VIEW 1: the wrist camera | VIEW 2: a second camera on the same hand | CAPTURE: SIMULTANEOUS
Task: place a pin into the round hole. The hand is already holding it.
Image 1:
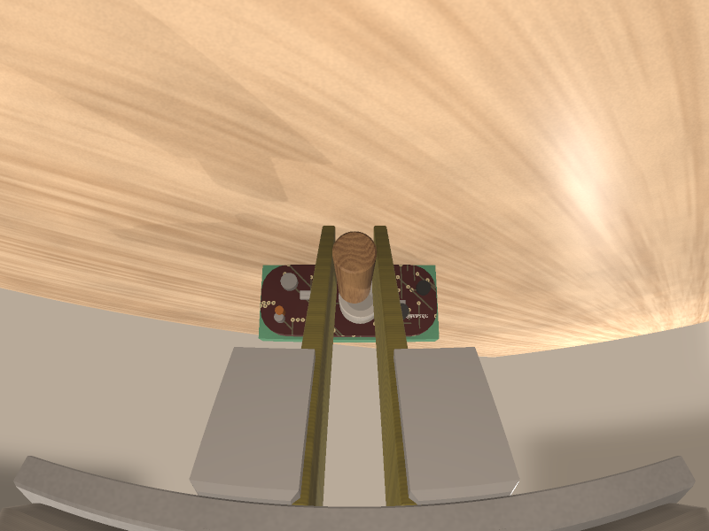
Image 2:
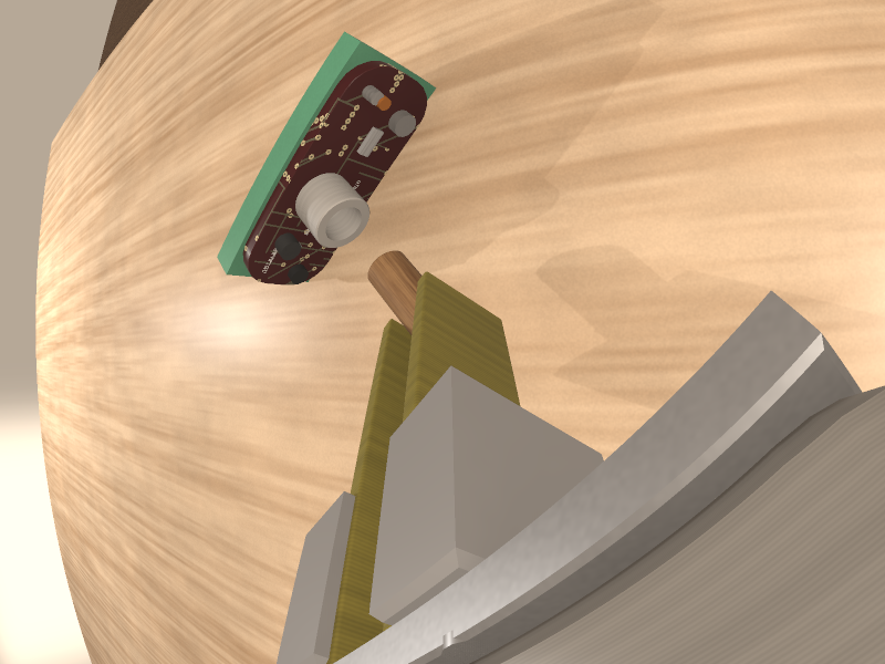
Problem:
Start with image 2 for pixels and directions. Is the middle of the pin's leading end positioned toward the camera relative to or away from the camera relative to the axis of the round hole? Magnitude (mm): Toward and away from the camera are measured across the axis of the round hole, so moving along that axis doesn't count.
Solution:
3.2 mm toward
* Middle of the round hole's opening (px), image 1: (360, 296)
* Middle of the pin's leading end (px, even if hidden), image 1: (354, 288)
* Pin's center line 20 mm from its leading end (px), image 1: (354, 273)
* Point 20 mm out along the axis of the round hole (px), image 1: (361, 283)
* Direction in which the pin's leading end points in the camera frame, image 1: [0.00, 0.27, 0.96]
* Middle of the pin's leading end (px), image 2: (385, 266)
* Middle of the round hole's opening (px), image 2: (343, 224)
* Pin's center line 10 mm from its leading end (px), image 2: (406, 292)
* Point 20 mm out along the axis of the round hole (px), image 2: (381, 268)
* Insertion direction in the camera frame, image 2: [-0.59, -0.70, 0.41]
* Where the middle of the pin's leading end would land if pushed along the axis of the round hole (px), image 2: (342, 215)
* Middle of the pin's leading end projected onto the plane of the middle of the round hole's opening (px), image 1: (354, 302)
